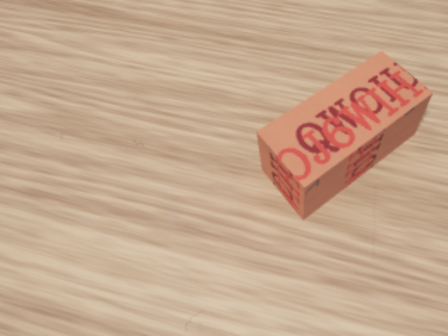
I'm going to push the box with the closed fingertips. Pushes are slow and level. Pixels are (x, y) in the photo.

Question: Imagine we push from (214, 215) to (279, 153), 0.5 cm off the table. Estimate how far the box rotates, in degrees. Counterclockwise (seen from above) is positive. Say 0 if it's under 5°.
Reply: -13
